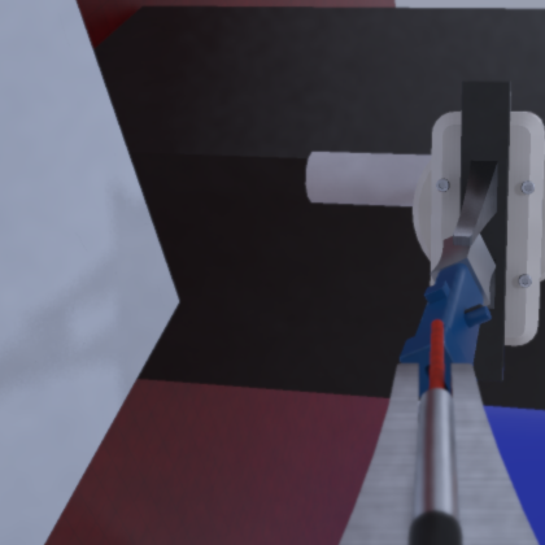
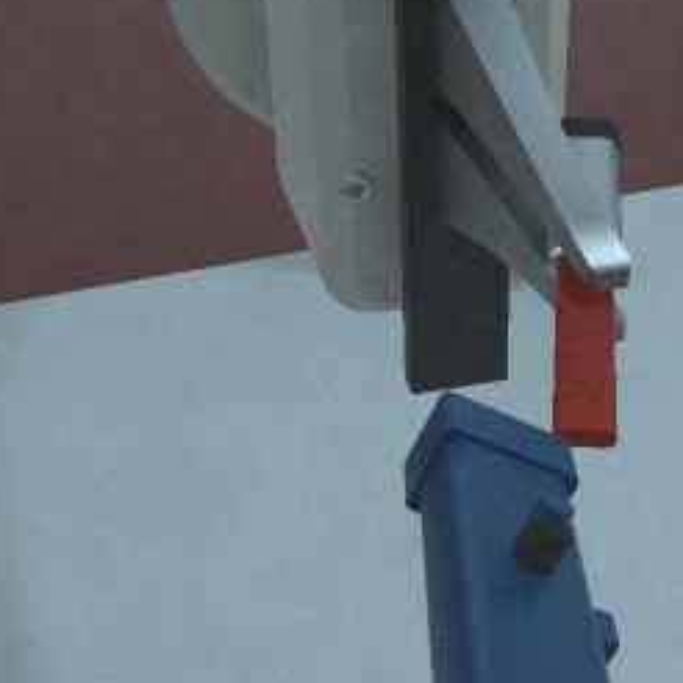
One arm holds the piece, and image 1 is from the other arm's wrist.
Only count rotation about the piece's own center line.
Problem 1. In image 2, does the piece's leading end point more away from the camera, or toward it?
away
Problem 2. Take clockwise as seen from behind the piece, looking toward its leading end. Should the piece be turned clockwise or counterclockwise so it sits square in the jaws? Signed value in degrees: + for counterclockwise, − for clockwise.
26
